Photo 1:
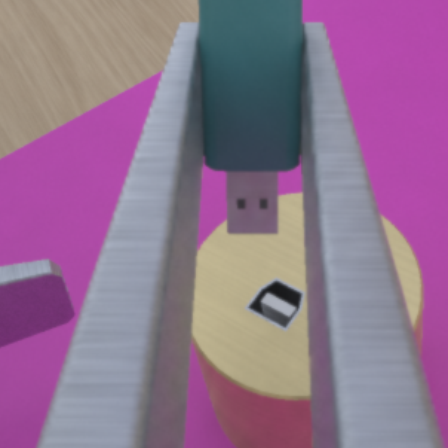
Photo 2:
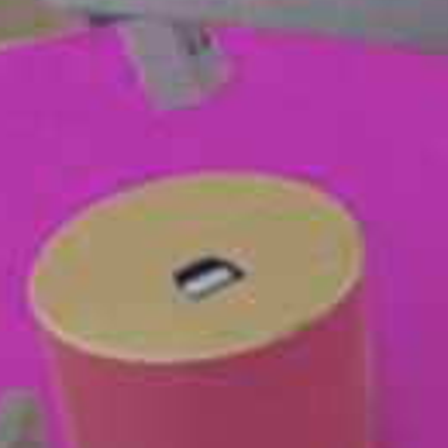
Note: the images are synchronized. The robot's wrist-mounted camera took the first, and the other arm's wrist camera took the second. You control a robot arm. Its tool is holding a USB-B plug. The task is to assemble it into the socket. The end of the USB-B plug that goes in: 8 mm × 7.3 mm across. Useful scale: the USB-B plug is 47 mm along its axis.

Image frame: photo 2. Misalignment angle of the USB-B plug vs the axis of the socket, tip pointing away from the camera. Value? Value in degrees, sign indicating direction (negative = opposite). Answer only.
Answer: -15
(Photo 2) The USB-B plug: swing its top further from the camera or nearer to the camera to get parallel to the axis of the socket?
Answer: Nearer
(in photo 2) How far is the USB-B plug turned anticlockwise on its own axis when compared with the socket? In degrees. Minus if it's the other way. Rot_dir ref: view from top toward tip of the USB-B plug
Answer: 35
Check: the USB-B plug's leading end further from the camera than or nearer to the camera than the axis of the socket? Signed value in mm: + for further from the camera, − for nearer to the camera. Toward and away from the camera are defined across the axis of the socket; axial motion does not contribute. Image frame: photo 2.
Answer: -2.1
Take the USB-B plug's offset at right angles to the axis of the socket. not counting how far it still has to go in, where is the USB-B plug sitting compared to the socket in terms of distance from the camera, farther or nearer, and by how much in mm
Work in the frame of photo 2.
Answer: nearer, 2.1 mm
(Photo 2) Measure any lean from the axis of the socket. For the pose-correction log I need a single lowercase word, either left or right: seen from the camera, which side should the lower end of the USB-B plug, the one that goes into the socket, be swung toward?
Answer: left
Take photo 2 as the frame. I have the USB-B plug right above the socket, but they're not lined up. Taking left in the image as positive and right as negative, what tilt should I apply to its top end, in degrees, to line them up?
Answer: -14°
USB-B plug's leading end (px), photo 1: (253, 222)
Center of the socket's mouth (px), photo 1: (278, 302)
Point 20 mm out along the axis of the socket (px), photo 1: (265, 235)
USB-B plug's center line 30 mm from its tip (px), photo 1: (251, 47)
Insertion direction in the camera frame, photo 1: [0.11, 0.73, 0.67]
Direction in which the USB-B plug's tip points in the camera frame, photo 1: [0.00, 0.92, 0.40]
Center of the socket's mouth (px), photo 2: (206, 276)
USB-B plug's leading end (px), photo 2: (191, 97)
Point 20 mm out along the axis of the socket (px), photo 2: (185, 139)
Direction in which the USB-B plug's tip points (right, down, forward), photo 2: [0.35, 0.81, 0.48]
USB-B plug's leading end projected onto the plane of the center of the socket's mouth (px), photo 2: (217, 283)
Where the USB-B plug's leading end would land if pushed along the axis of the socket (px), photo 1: (271, 312)
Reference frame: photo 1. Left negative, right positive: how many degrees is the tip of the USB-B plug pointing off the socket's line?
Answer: -9°
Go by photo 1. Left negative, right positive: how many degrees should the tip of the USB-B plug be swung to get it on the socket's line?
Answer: 9°
